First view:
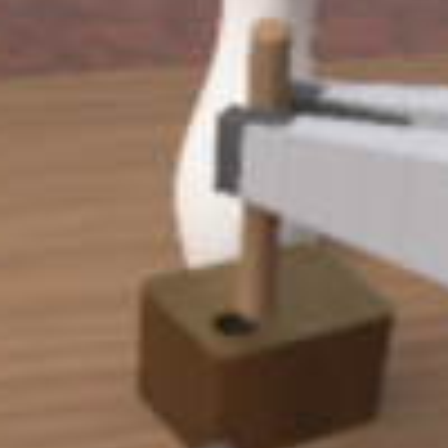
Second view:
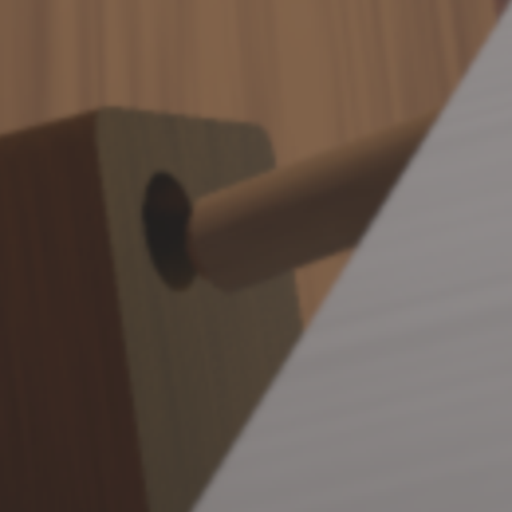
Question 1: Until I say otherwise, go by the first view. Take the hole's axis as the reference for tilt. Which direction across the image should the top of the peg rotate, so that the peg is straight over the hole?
Right
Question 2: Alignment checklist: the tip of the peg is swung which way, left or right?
right
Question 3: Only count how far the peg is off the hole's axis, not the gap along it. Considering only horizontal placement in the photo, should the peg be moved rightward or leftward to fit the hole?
It should be moved leftward.
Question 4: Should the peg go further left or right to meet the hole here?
left
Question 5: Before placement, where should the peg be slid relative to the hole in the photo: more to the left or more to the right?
It should be slid more to the left.
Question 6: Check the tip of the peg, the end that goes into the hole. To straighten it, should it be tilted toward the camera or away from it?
Toward the camera
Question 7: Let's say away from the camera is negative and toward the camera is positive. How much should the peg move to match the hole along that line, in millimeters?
-2.1 mm
